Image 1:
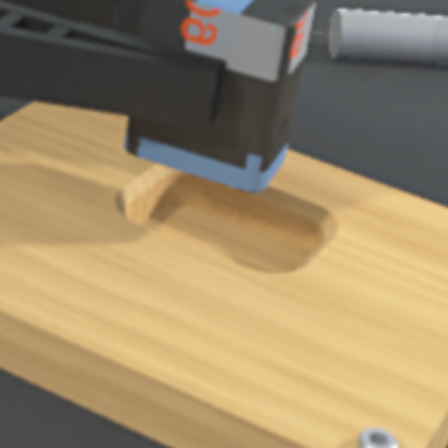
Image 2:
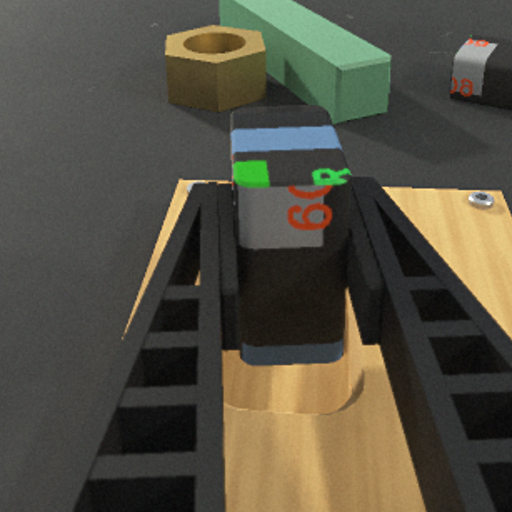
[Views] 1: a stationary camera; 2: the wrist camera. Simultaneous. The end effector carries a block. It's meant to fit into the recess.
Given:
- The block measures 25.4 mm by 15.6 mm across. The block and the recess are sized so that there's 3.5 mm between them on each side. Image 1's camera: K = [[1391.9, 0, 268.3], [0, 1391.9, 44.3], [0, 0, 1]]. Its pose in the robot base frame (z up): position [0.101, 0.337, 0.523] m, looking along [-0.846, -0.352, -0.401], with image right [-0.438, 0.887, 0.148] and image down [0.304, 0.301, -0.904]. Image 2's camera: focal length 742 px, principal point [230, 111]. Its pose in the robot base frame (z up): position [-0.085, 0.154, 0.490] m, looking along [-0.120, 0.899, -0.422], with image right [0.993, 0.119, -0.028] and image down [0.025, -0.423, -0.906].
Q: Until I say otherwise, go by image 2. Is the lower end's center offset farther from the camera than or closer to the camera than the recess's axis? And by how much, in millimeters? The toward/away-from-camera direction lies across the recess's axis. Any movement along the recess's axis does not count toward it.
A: Closer, 5.7 mm

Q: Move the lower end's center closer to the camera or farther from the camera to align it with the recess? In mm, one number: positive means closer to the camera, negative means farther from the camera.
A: -5.7

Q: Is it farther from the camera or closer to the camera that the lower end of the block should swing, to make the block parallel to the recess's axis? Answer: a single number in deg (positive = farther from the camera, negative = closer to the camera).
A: 1.0

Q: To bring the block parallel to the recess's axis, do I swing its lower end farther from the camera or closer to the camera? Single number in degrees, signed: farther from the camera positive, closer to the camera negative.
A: 1.0

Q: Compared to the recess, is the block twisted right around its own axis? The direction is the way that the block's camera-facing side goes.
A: Yes

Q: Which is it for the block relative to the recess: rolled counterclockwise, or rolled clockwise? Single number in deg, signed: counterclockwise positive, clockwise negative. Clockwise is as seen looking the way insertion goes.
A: 8.3
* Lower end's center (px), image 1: [204, 155]
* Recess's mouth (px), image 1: [227, 212]
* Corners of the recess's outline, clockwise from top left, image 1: [112, 206], [178, 157], [338, 218], [282, 275]
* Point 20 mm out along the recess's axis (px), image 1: [243, 109]
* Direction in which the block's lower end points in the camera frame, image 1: [-0.16, 0.90, 0.40]
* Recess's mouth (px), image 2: [284, 331]
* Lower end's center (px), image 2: [285, 310]
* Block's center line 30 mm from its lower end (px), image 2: [285, 145]
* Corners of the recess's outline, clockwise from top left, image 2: [231, 270], [348, 276], [353, 408], [207, 397]
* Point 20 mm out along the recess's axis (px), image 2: [285, 235]
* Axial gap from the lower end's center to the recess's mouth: 9.3 mm
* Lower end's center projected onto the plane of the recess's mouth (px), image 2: [285, 354]
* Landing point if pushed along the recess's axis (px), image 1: [197, 202]
